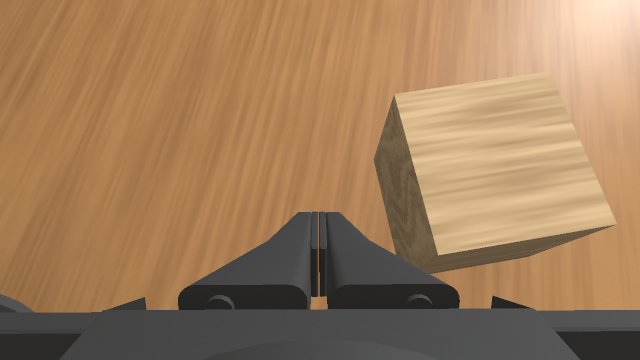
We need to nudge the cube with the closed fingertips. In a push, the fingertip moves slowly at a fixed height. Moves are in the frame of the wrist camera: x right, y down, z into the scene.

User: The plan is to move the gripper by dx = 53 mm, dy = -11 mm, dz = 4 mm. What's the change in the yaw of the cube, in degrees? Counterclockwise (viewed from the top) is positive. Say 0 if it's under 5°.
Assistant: 21

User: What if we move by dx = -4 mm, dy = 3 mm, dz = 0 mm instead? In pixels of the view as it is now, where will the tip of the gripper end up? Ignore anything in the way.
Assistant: (305, 242)

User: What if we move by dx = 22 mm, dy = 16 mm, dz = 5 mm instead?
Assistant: (386, 279)

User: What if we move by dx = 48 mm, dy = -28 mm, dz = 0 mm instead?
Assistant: (471, 143)

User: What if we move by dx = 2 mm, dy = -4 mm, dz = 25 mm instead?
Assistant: (324, 214)
